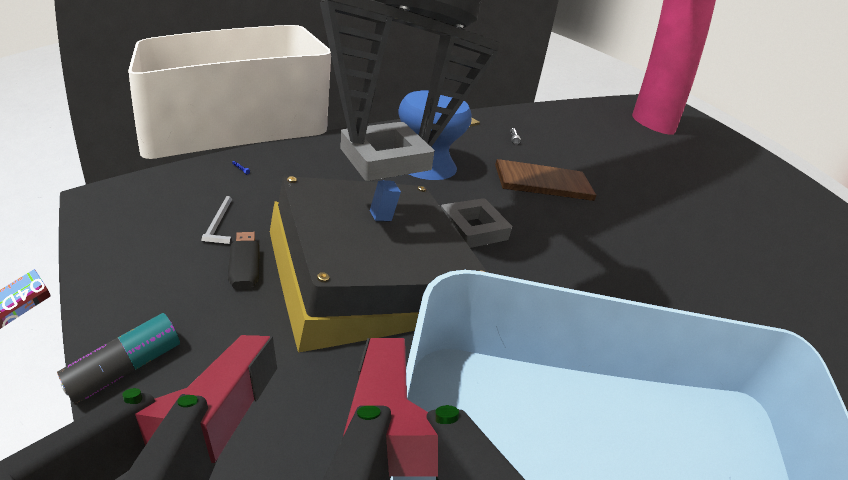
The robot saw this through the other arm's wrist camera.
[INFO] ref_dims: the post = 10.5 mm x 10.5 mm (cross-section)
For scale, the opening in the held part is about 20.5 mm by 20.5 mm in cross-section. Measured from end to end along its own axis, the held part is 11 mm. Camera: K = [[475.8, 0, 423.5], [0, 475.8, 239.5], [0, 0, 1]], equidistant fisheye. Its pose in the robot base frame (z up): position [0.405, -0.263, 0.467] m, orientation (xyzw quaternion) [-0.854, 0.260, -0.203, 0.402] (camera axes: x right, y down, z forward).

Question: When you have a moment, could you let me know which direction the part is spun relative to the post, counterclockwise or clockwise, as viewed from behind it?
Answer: Counterclockwise
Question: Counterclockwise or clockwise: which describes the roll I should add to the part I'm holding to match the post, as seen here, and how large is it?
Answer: Clockwise, 6°.
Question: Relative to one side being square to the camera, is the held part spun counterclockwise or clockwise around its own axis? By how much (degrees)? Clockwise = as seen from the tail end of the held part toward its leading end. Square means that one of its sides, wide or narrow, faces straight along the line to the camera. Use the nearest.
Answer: 26 degrees counterclockwise
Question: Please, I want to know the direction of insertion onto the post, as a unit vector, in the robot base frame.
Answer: [-0.17, 0.05, -0.98]
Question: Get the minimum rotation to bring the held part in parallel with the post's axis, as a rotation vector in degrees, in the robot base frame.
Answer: [3, 12, 0]
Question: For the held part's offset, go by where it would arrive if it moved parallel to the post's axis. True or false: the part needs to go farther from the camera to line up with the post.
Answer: True
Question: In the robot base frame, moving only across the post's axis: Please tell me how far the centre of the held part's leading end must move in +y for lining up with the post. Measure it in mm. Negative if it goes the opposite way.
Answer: -2.7
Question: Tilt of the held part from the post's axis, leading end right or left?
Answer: right
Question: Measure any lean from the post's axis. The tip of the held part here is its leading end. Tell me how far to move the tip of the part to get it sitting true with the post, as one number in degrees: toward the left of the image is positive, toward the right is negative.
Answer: 10°
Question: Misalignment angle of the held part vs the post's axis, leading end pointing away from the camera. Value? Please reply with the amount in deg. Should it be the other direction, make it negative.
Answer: 6
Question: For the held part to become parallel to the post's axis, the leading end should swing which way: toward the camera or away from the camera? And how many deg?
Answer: 6 degrees toward
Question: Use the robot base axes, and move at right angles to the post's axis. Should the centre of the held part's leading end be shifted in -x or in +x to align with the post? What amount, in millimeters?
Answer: 6.6 mm +x
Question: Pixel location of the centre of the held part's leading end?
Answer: (385, 158)
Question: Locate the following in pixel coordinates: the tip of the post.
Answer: (390, 183)
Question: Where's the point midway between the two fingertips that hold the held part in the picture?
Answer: (390, 147)
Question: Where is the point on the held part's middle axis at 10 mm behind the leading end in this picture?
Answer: (386, 142)
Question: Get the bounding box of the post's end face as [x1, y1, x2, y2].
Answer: [383, 180, 397, 186]
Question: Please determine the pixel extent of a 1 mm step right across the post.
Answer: 1.8
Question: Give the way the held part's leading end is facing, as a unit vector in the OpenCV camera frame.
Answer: [-0.11, 0.78, 0.61]
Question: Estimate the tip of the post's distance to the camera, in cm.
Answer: 26.7 cm
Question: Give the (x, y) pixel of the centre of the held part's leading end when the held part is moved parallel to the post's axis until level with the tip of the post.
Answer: (378, 181)
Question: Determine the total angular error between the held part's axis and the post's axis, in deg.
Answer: 12
